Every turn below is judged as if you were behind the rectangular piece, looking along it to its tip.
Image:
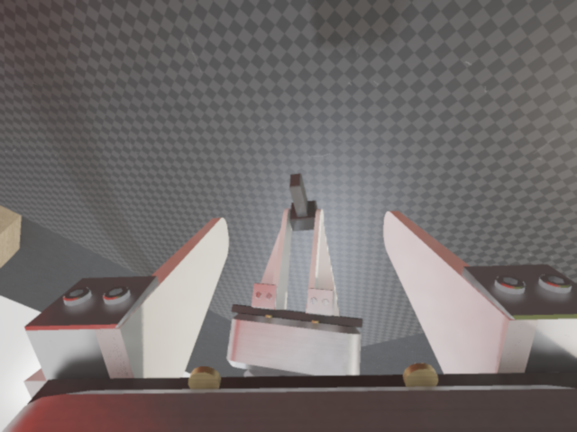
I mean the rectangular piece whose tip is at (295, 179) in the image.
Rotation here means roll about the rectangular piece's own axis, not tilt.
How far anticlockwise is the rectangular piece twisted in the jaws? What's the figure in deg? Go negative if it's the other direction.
-7.8
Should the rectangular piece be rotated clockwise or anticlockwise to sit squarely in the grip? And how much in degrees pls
Anticlockwise, 7.8°
